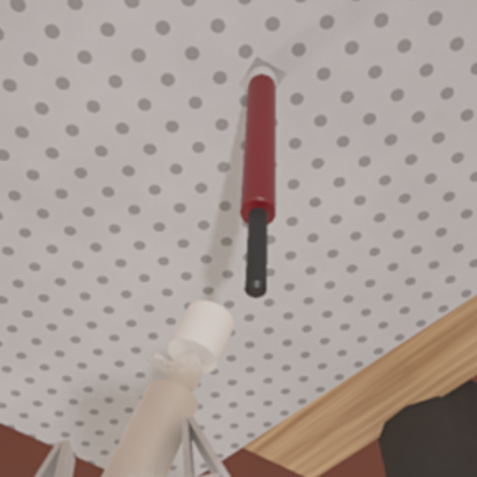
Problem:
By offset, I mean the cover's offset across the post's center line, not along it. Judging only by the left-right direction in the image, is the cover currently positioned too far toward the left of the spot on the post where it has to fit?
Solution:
Yes
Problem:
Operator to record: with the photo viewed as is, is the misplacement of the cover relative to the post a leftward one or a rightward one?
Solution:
Leftward
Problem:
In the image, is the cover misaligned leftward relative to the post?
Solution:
Yes
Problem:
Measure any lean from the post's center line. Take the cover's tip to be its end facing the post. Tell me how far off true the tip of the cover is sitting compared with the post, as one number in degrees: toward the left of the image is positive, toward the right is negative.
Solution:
-16°
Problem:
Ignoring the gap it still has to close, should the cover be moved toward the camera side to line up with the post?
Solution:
Yes
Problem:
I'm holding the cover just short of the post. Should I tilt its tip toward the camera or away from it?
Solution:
Away from the camera.
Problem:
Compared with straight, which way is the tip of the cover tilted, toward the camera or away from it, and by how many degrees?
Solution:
Toward the camera, 8°
